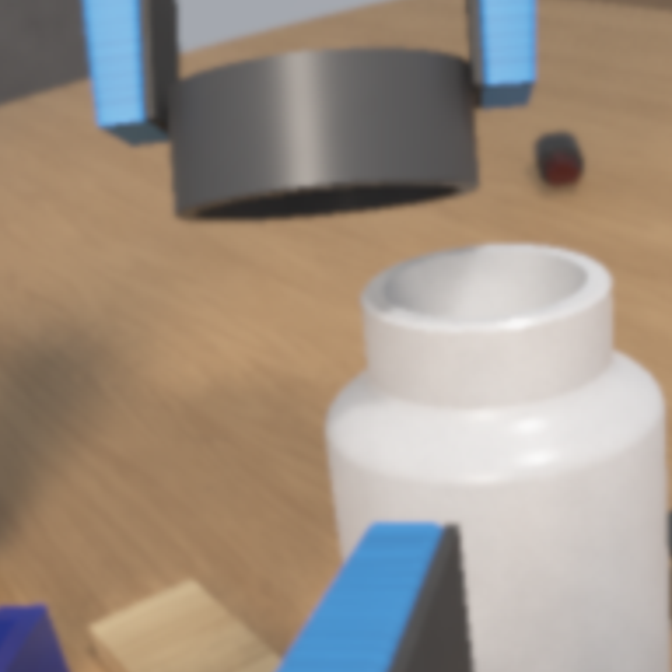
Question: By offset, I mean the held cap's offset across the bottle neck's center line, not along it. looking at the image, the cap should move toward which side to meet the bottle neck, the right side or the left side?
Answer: the right side
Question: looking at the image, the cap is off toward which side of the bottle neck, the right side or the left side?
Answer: the left side
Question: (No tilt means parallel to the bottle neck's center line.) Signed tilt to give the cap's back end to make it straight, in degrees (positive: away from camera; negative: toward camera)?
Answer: -21°
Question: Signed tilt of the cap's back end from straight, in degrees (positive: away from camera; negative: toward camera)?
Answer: +21°
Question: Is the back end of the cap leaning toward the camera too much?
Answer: No
